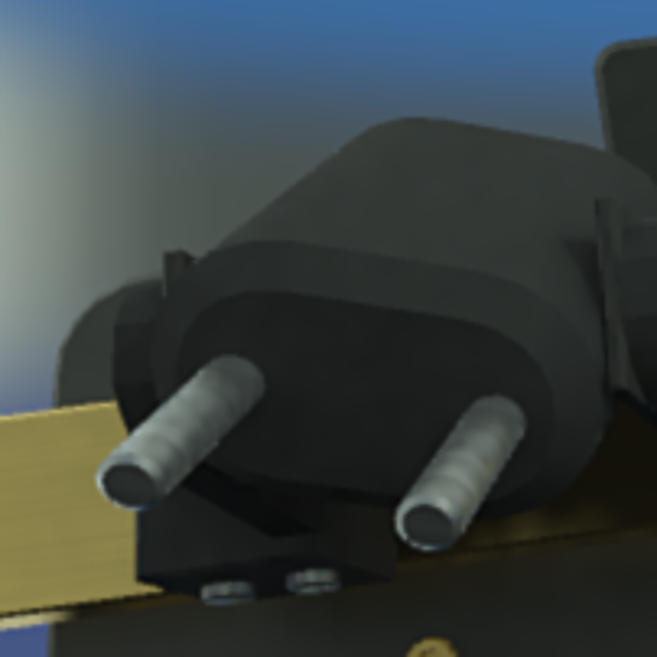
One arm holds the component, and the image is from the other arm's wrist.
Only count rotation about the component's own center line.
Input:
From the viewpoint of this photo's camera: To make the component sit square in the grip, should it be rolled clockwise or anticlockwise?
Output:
anticlockwise
